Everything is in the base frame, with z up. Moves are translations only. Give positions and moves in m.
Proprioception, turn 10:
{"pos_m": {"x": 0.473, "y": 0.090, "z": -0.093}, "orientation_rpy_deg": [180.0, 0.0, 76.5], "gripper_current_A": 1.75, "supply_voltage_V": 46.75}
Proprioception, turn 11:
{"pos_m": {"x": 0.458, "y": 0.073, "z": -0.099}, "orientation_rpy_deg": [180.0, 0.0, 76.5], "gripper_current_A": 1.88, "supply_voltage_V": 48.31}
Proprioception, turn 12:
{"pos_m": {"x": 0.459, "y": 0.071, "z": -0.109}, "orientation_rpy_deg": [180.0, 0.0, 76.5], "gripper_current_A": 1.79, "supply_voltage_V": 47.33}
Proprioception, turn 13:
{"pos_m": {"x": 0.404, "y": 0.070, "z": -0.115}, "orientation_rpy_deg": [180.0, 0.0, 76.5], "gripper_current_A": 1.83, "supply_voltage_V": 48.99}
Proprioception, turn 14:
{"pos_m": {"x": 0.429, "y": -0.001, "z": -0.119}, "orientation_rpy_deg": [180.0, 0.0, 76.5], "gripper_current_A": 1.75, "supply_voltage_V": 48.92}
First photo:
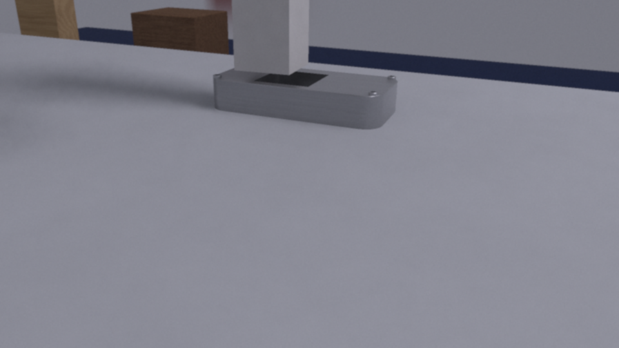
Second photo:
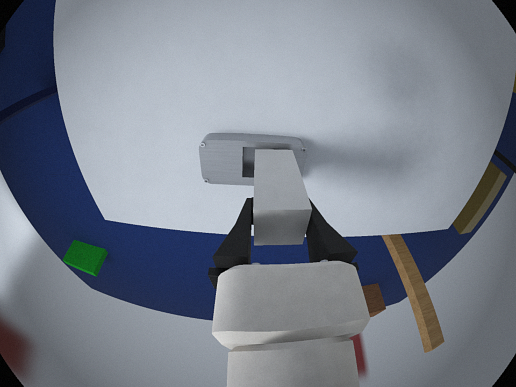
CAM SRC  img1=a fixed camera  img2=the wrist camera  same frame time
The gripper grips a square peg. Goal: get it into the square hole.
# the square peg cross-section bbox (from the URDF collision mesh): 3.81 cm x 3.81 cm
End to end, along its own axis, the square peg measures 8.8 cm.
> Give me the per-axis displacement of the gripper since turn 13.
{"x": 0.025, "y": -0.071, "z": -0.004}
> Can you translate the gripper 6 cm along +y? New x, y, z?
{"x": 0.429, "y": 0.059, "z": -0.119}
